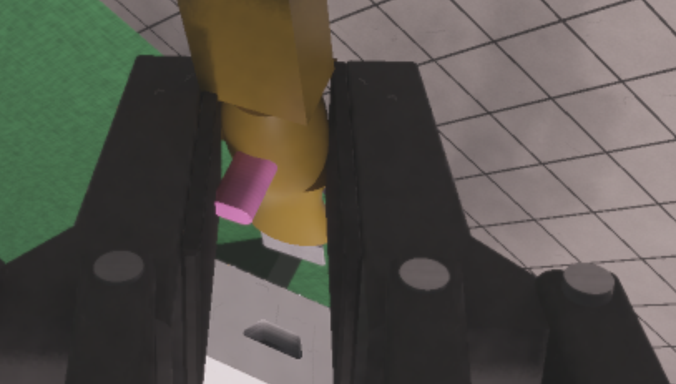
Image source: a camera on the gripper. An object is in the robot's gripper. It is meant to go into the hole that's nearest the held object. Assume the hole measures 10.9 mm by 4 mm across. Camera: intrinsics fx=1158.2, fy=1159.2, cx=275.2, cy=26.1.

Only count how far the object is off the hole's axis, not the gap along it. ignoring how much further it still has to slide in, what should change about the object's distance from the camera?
make it closer
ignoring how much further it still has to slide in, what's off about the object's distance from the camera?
it's too far
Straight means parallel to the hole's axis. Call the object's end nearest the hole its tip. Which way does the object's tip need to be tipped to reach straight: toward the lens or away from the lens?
Away from the lens, by 2°.
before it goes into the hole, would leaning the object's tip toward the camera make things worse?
yes
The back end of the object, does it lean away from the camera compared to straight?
Yes
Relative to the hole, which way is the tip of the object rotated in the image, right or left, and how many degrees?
Right, 5 degrees
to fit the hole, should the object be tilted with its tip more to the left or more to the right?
left
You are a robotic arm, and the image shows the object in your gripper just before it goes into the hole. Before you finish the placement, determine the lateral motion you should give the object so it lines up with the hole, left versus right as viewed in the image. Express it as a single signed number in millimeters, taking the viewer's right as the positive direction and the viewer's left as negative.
-4 mm
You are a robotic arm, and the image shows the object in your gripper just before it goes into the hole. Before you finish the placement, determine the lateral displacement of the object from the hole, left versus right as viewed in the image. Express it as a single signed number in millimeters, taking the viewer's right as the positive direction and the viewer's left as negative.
+4 mm
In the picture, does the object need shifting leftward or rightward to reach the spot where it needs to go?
It needs shifting leftward.
